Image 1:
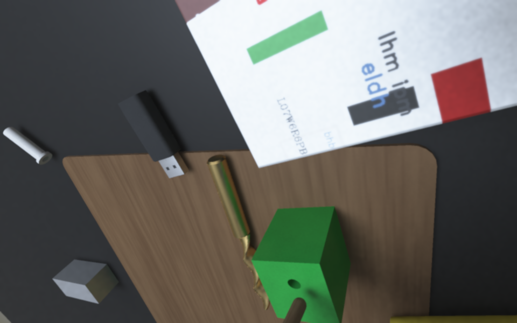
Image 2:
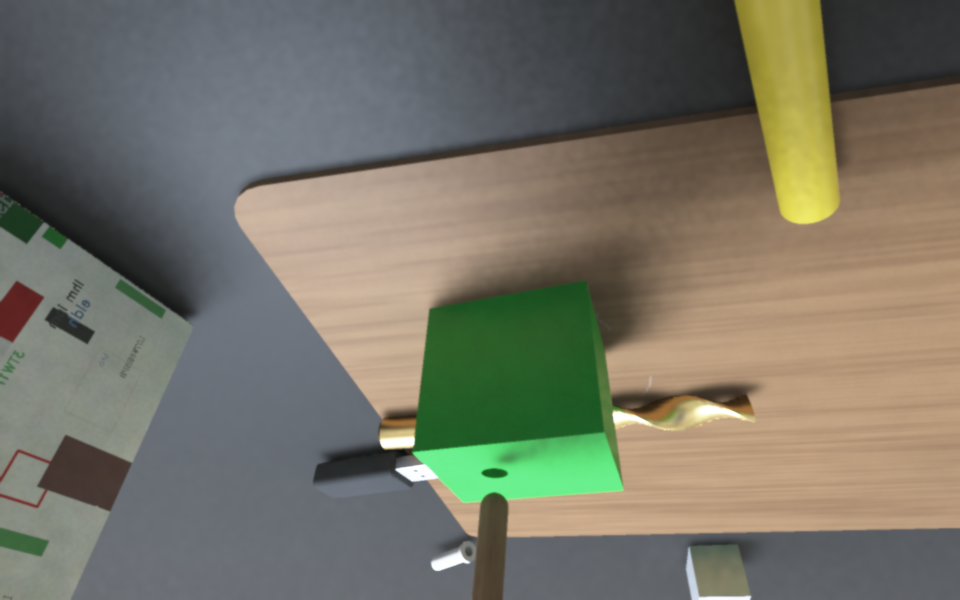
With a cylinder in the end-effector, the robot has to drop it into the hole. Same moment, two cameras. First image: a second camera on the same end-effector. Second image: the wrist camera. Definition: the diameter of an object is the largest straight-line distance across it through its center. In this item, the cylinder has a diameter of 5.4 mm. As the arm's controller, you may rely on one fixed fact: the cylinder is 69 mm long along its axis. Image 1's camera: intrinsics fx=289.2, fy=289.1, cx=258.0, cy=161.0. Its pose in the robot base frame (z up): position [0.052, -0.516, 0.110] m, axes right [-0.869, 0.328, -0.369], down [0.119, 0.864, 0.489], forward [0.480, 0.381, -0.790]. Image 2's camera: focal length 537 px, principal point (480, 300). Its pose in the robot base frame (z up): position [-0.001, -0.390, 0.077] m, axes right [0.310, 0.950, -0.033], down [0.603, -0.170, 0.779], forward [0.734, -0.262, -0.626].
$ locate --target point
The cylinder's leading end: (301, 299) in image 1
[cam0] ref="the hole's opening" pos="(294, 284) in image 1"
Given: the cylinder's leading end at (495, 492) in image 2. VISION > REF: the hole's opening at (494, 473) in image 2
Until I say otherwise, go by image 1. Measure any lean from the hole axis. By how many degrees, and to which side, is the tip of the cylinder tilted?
7° to the right
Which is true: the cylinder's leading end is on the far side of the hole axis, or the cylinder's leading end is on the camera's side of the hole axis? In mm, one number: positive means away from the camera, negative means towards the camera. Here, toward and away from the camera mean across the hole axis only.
-1
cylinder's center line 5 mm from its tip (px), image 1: (297, 310)
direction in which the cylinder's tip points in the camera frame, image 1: [0.47, -0.41, 0.78]
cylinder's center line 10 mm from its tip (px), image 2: (491, 549)
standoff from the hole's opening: 6 mm
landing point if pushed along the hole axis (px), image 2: (495, 464)
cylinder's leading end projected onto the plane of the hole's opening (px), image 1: (305, 287)
